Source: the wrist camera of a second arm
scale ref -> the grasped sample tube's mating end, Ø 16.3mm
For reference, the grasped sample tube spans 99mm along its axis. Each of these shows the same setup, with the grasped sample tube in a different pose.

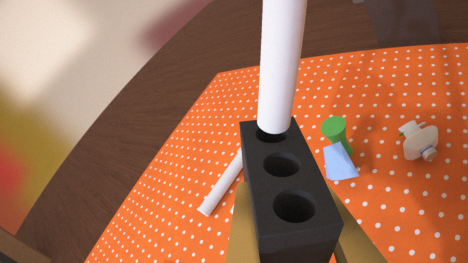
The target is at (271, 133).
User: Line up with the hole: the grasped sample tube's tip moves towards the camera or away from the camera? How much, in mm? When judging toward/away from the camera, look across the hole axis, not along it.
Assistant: Away, 1.5 mm

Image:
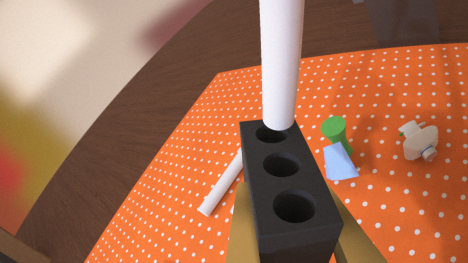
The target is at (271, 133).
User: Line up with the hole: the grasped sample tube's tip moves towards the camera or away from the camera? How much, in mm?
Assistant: Towards, 4.9 mm

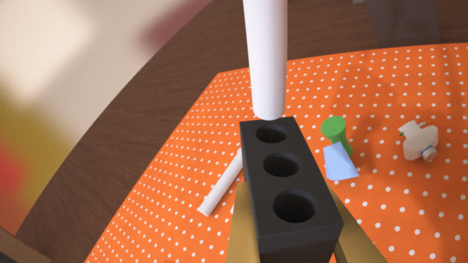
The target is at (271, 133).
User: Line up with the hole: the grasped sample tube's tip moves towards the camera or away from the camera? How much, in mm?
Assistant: Towards, 4.6 mm

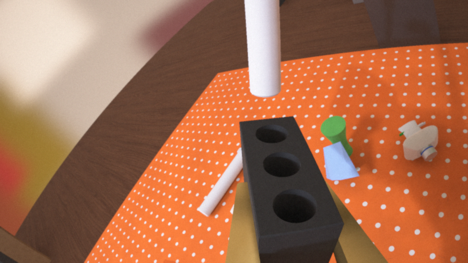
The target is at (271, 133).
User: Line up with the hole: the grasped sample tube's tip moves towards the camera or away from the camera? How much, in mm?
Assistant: Towards, 14.4 mm

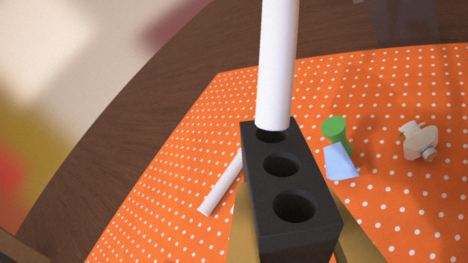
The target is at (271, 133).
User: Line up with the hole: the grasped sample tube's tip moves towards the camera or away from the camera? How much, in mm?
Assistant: Away, 6.9 mm

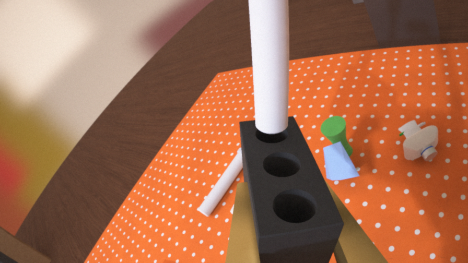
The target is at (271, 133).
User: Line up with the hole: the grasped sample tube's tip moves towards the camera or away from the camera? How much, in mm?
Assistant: 0.0 mm

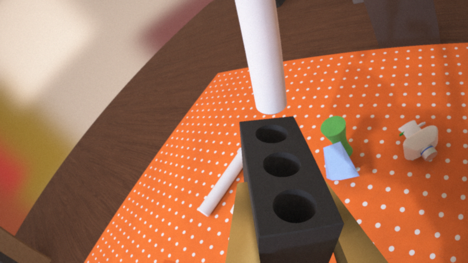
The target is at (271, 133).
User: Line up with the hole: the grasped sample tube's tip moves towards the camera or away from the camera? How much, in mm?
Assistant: Towards, 9.9 mm

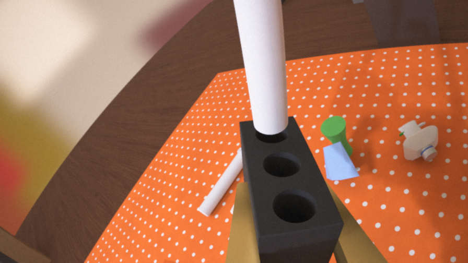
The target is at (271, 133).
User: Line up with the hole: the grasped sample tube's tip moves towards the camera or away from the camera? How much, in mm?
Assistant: Away, 6.1 mm
